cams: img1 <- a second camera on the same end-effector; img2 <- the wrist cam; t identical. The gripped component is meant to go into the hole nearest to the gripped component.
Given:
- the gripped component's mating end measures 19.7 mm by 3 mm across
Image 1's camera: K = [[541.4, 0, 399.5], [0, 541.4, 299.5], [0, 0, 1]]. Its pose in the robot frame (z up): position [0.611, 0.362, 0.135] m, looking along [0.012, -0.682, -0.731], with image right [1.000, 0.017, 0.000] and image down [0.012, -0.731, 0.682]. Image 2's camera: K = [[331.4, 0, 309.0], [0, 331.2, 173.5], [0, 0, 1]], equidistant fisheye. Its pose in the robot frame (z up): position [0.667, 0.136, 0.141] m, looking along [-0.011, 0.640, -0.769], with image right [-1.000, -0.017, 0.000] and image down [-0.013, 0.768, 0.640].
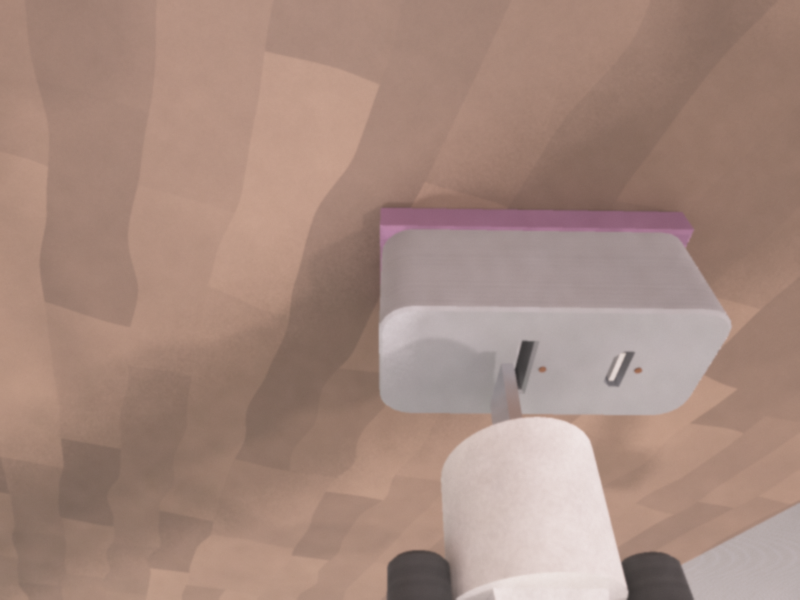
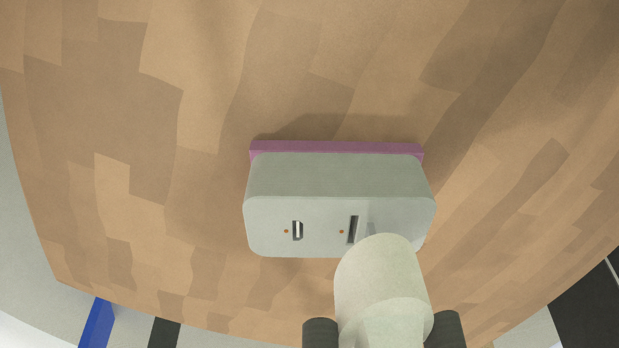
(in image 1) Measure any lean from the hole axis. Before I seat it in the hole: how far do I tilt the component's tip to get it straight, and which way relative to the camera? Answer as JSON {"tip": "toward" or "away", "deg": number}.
{"tip": "away", "deg": 6}

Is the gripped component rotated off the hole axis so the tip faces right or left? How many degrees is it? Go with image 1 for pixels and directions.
2° right

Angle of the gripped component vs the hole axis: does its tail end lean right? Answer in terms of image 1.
No

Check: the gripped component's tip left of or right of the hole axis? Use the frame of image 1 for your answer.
Left

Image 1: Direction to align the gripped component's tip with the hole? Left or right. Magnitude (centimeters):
0.61 cm right
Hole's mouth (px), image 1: [522, 368]
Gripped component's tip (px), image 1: [500, 383]
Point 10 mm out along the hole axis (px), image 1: [528, 399]
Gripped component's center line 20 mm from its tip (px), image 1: [511, 456]
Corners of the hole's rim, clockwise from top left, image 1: [522, 343], [535, 343], [522, 392], [510, 391]
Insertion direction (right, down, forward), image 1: [0.00, -0.68, 0.73]
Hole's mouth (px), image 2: [352, 231]
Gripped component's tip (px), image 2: [367, 237]
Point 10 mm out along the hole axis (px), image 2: [354, 248]
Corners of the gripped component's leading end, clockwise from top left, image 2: [367, 222], [373, 222], [367, 251], [361, 251]
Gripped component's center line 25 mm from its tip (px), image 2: [375, 281]
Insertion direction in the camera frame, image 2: [0.00, -0.64, 0.77]
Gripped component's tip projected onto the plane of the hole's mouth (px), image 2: [366, 230]
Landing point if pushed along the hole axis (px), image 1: [498, 370]

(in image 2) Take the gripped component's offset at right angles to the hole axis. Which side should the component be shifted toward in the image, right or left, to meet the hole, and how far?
Left, 6.2 mm

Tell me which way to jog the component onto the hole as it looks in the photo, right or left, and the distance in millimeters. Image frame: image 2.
Left, 6.2 millimeters
